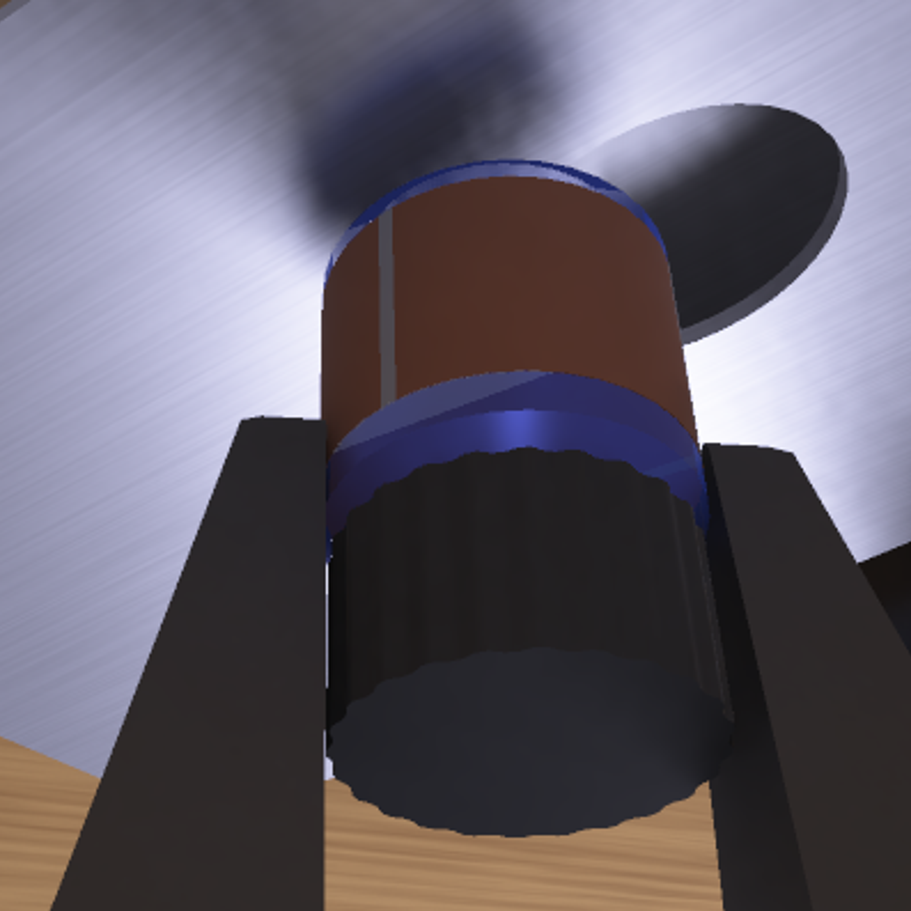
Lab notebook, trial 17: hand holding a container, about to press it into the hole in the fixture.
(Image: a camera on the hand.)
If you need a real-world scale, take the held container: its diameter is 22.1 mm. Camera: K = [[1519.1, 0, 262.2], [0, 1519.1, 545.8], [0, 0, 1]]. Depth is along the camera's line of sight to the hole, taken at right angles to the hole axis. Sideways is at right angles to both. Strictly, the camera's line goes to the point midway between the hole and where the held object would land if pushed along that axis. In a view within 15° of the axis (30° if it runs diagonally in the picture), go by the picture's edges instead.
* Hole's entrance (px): (668, 244)
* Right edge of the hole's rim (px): (847, 171)
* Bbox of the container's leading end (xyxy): [355, 164, 632, 363]
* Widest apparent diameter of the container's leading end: 279 px
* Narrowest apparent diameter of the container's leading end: 199 px
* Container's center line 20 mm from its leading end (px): (509, 516)
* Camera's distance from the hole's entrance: 11.2 cm
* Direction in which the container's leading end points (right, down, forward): [0.03, -0.82, 0.58]
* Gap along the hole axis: 0.0038 m
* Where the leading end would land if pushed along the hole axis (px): (477, 228)
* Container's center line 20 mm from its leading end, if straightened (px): (577, 522)
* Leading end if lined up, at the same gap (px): (686, 285)

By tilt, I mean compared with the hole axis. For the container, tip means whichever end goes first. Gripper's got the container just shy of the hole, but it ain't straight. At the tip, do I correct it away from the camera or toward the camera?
Toward

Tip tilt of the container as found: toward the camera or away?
As found, the tip is tilted 8° away from the camera.

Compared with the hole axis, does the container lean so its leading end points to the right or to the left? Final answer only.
Right

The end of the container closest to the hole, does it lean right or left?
It leans right.

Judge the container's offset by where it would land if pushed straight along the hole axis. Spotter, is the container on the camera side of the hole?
Yes

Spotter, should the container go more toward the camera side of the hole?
No

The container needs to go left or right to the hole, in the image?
Right

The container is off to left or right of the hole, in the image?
Left
